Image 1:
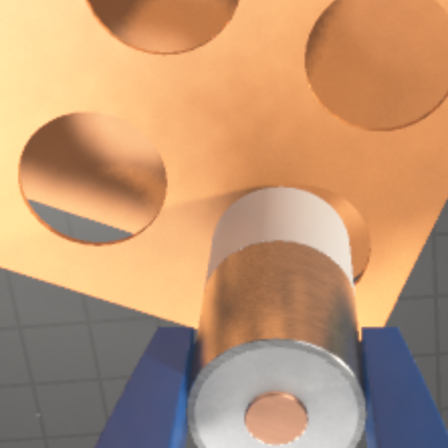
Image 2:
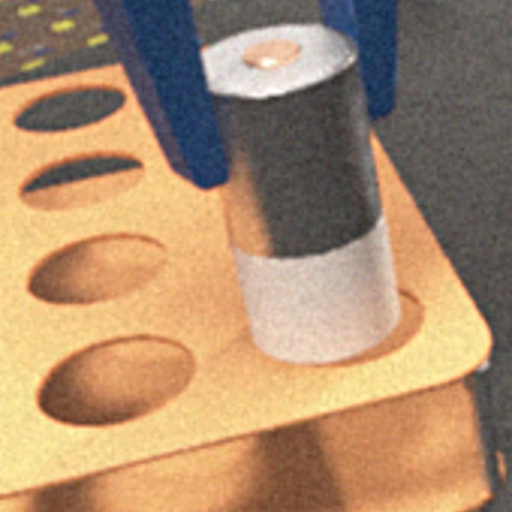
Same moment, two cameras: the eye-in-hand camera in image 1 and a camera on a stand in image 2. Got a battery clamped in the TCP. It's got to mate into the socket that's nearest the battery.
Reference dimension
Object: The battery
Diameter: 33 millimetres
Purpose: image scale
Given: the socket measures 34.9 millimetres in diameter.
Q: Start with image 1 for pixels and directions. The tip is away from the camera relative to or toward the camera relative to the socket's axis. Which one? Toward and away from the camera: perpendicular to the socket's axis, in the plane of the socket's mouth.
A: toward
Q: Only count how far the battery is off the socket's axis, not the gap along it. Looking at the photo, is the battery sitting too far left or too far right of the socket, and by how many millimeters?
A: Too far left, 4.4 mm
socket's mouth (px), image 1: (298, 249)
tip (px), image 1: (280, 248)
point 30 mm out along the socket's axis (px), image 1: (300, 319)
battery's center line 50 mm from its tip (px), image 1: (277, 378)
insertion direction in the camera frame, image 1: [-0.01, -0.39, 0.92]
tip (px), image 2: (326, 321)
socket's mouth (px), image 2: (347, 323)
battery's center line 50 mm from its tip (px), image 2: (282, 110)
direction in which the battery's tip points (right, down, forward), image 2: [0.10, 0.77, 0.63]
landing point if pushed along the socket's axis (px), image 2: (327, 328)
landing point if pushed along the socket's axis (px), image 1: (280, 244)
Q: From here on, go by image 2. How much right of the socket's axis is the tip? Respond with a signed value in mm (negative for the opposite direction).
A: -4.5
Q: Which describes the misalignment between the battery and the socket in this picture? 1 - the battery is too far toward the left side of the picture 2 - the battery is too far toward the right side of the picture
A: 1
